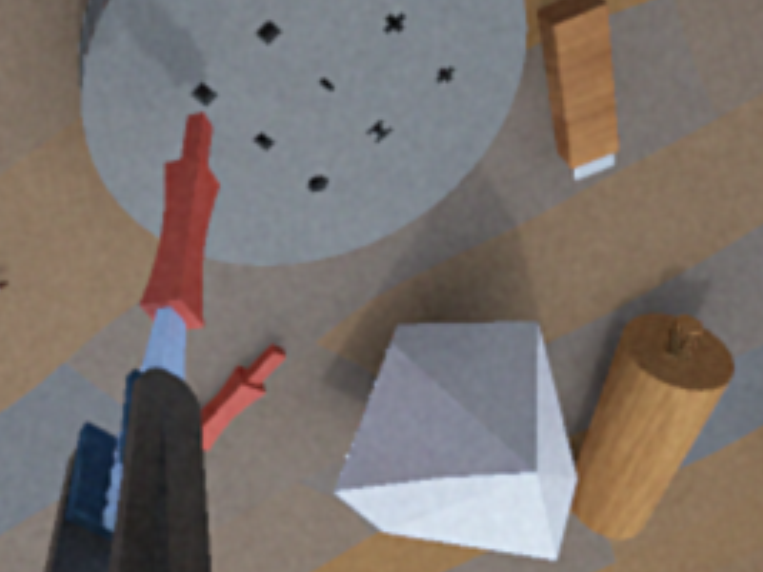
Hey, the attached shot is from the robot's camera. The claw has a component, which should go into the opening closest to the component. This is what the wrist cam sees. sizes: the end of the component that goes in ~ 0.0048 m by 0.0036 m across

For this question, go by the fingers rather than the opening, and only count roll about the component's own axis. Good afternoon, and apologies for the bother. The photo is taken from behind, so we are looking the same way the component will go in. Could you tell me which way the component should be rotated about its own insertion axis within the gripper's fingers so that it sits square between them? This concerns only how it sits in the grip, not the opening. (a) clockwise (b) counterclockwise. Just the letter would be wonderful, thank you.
b
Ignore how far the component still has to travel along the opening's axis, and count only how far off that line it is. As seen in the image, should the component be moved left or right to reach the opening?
Right
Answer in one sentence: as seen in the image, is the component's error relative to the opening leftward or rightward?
Its error is leftward.
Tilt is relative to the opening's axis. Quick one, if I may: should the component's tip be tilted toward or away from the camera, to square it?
Away
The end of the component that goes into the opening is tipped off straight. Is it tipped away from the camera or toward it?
toward
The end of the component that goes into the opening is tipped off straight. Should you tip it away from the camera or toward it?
away
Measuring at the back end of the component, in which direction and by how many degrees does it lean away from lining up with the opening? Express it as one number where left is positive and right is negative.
+18.4°
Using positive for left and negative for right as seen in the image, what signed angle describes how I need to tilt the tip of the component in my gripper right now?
18.4°
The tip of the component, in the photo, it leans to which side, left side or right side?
right
